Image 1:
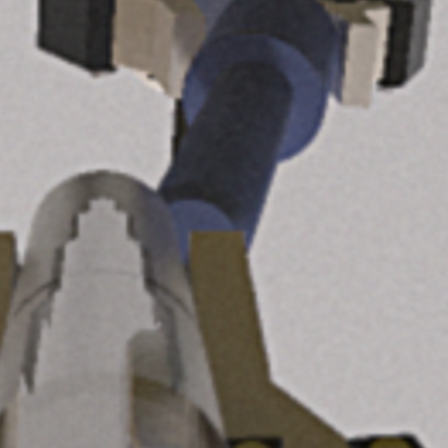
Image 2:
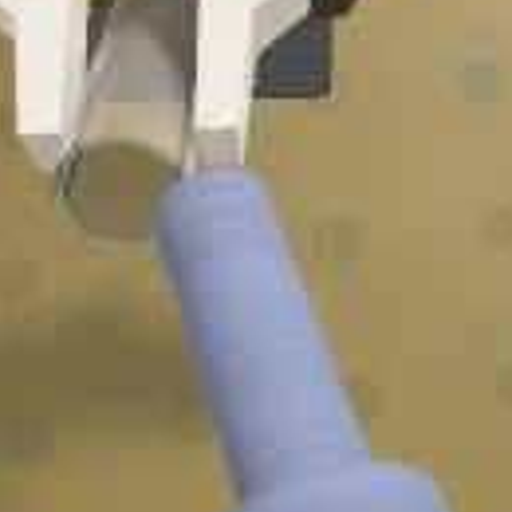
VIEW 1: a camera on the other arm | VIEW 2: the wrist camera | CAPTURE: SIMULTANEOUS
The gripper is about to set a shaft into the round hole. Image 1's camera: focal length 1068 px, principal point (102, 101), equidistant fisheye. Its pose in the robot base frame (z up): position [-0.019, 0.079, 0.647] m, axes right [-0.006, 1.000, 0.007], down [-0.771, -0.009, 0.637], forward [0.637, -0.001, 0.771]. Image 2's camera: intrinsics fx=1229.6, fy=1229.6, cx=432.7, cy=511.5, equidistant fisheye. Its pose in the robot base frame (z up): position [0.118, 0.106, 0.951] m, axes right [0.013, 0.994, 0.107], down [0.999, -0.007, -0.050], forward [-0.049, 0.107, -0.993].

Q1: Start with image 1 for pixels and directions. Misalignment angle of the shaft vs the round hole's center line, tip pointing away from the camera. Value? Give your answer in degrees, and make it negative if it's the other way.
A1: 10
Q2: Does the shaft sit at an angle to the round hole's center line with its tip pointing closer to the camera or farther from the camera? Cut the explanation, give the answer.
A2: Farther
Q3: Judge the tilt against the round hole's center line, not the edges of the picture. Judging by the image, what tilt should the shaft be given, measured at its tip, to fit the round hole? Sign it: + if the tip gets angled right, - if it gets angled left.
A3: 18°
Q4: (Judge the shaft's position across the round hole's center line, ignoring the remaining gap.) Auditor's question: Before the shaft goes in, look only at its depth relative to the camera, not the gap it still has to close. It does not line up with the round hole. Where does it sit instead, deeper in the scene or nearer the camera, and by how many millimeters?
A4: Deeper in the scene, 3 mm
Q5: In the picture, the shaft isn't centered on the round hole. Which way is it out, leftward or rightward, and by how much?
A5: Rightward, 13 mm
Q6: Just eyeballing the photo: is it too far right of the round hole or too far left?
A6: It's too far right.
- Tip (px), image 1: (193, 239)
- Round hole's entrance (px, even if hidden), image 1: (102, 240)
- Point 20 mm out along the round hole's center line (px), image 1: (102, 205)
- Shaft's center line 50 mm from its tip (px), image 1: (247, 114)
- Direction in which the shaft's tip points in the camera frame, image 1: [-0.28, 0.36, -0.89]
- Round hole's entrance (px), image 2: (119, 197)
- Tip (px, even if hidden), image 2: (208, 202)
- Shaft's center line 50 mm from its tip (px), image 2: (304, 481)
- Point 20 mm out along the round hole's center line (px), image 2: (101, 274)
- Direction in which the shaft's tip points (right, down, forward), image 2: [-0.34, -0.82, 0.47]
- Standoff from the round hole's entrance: 4 mm
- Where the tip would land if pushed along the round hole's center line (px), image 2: (209, 188)
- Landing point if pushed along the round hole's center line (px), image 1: (196, 246)
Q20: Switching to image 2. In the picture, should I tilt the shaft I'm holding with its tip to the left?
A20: No
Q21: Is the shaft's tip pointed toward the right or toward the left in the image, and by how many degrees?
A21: Toward the left, 19°
